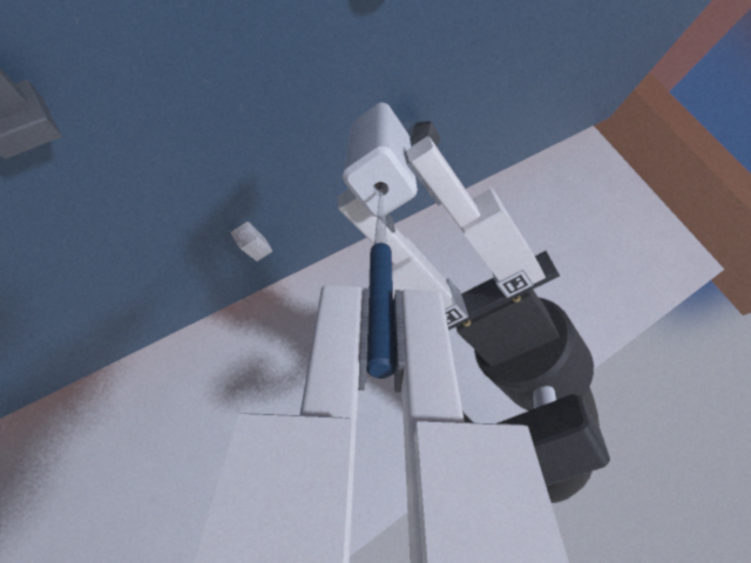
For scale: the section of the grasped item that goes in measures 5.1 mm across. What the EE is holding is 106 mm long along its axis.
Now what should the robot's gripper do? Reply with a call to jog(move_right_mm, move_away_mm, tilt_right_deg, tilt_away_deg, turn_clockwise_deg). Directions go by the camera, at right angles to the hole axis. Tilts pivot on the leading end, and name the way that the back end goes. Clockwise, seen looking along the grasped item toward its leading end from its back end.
jog(0.0, 0.0, 0, 0, 0)
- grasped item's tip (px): (380, 190)
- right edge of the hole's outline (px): (388, 189)
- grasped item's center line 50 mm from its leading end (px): (380, 251)
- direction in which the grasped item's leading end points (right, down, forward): [0.01, -0.59, 0.80]
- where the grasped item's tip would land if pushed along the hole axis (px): (380, 189)
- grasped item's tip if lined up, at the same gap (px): (380, 190)
